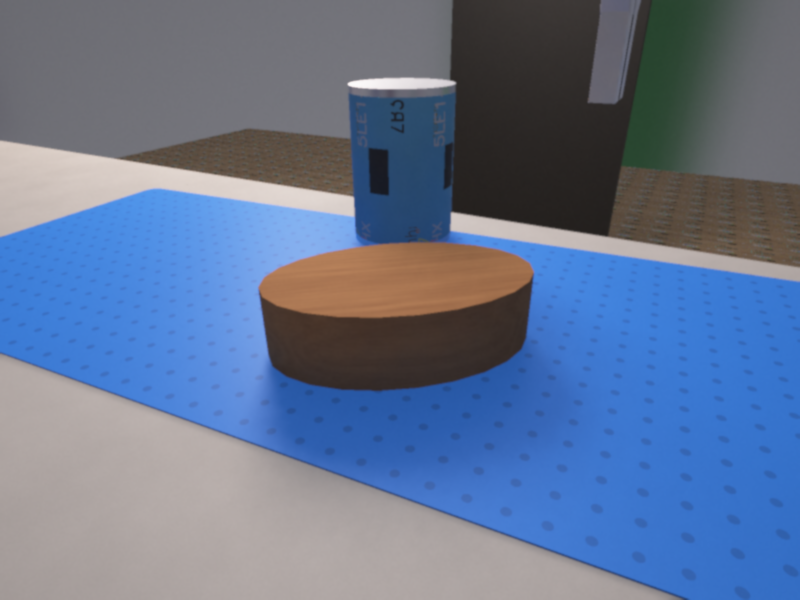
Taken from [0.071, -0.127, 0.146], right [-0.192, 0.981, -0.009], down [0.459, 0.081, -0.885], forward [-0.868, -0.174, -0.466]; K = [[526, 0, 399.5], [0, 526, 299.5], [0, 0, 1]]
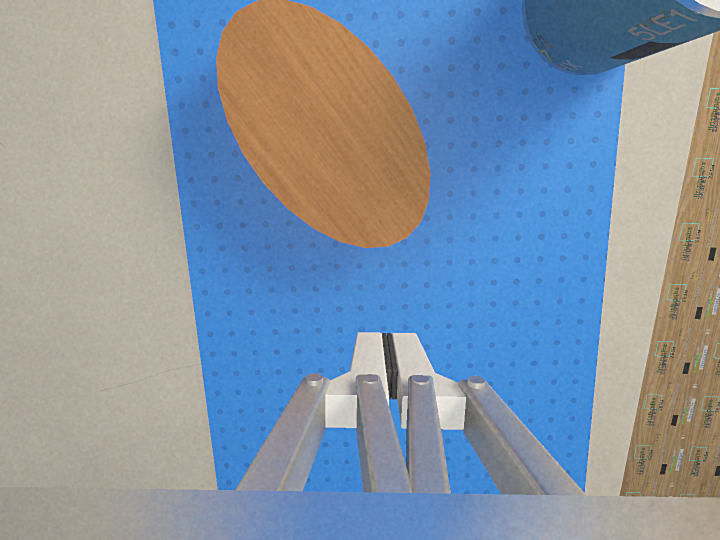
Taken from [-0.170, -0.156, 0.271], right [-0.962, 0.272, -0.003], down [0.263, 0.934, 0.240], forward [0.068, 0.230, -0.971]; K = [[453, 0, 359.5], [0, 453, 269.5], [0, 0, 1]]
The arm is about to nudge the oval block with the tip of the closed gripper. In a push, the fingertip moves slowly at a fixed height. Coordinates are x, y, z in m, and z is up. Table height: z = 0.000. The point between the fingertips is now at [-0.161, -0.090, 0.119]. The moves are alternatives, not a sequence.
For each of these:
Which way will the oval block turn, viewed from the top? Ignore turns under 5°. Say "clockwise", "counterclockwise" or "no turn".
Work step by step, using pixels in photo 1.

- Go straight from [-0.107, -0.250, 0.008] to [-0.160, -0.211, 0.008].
Center of mass: [400, 308]
Path: [215, 367] to [330, 317]
Looking along the push, its line passes 0.033 m left of the center of mass.
Pushing on the left turns it clockwise.
Answer: clockwise

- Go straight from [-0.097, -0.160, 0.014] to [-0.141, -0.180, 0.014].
Center of mass: [400, 308]
Path: [403, 391] to [379, 331]
Looking along the push, its line passes 0.013 m left of the center of mass.
Pushing on the left turns it clockwise.
Answer: clockwise
